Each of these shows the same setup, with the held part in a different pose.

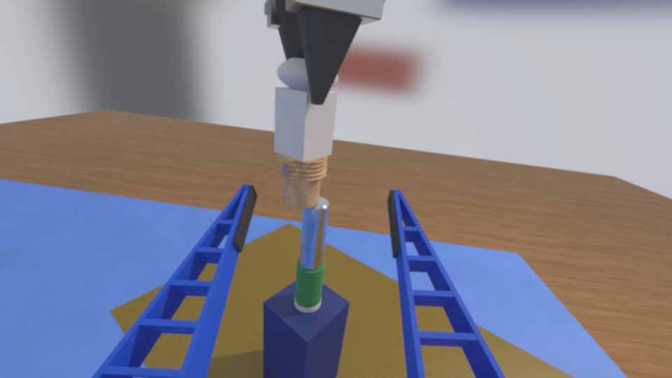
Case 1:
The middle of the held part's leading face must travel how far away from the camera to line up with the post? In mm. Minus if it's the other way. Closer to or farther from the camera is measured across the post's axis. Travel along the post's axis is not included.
3
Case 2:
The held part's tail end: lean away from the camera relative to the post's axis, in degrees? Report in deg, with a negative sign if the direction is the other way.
0
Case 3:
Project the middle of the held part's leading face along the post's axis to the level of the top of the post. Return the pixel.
[300, 202]

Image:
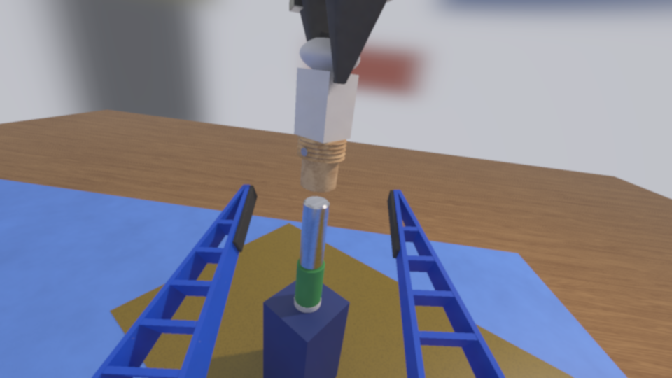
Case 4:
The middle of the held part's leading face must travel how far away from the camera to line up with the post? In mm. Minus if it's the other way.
0
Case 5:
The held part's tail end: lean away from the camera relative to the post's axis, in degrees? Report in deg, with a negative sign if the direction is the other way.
0
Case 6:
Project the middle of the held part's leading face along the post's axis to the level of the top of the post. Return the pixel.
[316, 201]

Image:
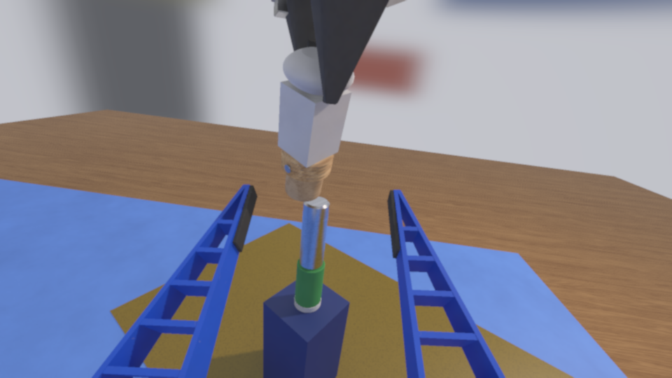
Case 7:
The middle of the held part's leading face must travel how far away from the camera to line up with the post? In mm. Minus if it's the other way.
1
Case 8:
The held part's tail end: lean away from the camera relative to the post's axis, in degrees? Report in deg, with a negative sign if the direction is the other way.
-20
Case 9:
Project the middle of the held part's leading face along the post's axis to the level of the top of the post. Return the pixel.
[302, 200]

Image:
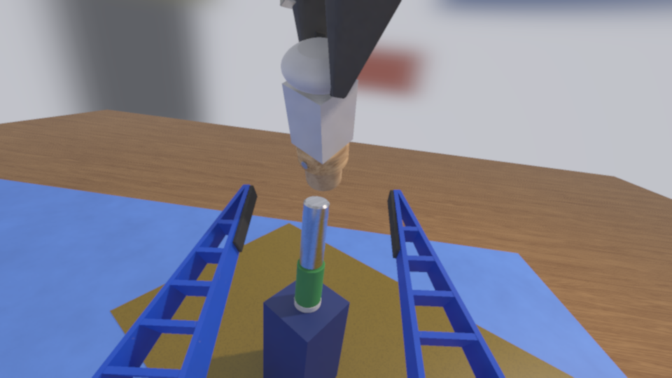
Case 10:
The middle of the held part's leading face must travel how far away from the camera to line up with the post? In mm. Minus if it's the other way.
-2
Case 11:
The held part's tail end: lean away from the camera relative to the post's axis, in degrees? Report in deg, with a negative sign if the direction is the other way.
-30
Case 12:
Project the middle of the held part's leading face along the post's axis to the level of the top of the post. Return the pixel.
[321, 200]

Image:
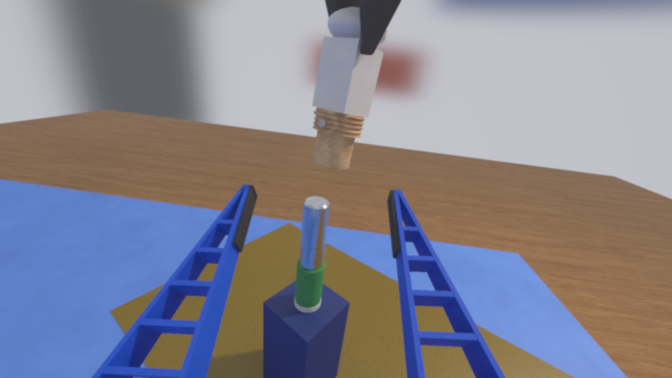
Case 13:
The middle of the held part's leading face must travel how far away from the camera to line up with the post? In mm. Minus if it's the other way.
1
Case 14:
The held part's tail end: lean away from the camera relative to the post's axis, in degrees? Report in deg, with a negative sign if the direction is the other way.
5
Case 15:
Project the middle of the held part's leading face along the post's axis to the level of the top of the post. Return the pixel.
[326, 202]

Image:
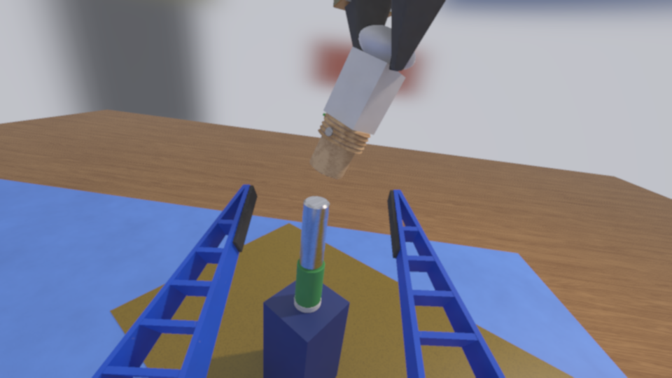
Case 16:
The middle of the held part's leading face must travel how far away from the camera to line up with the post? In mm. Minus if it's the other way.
0
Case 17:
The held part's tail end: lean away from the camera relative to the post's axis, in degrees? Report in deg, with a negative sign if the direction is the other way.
-1
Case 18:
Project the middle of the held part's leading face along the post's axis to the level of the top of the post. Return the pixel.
[322, 201]

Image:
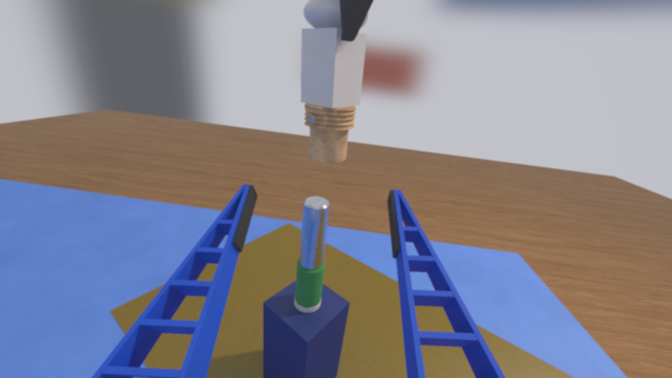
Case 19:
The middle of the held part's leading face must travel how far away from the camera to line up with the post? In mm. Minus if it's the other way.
-1
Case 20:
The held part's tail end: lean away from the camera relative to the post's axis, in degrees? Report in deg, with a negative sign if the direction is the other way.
-1
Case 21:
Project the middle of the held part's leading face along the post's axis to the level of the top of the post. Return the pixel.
[323, 201]

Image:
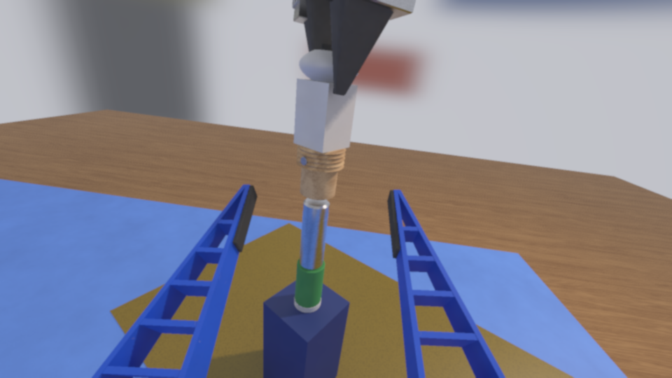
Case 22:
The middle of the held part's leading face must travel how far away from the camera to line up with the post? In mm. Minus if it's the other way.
0
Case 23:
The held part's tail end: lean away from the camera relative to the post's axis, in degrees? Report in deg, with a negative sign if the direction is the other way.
0
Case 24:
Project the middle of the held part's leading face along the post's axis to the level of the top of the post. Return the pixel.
[316, 201]
